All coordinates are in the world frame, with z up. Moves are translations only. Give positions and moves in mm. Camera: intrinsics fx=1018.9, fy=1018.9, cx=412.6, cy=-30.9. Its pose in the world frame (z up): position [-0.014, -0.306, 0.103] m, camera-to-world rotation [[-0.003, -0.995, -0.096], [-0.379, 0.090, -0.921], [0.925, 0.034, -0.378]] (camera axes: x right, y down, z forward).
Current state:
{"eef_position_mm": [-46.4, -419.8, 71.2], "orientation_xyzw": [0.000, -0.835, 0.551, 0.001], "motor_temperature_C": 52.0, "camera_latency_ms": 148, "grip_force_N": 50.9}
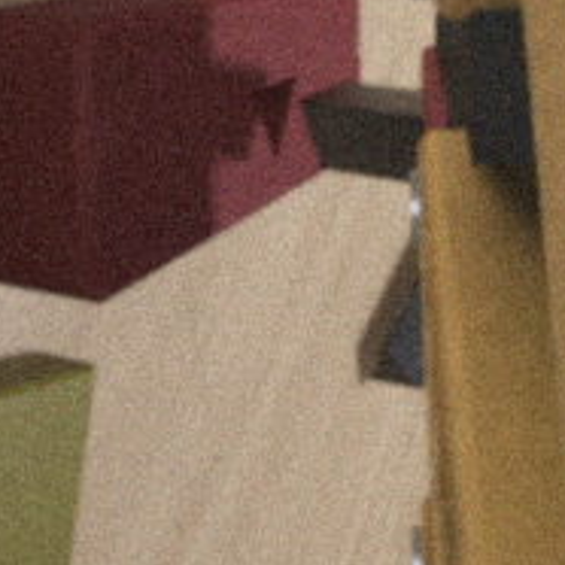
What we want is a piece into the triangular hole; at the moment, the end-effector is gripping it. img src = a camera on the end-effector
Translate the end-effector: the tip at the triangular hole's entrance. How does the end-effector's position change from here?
[-0.5, -3.0, -8.2]
